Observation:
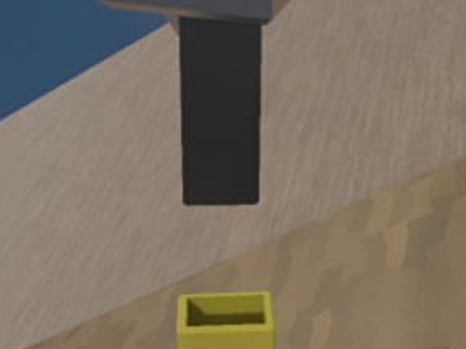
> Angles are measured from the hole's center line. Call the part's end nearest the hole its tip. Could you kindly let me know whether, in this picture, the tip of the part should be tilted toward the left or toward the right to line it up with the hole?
The tip should be tilted toward the right.
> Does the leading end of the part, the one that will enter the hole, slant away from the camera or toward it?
toward
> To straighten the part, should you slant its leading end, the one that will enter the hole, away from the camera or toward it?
away
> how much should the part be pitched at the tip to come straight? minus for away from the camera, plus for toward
-2.9°
